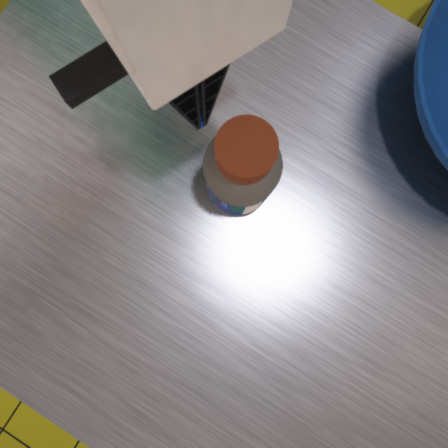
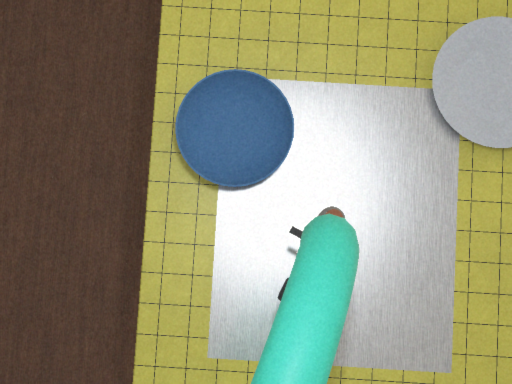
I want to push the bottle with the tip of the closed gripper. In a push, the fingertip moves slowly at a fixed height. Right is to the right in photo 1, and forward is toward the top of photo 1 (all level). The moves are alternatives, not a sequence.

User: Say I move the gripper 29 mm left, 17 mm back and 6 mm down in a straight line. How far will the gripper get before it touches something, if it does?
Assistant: All the way

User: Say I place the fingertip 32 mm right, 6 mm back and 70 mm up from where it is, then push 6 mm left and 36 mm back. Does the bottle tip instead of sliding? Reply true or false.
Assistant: true
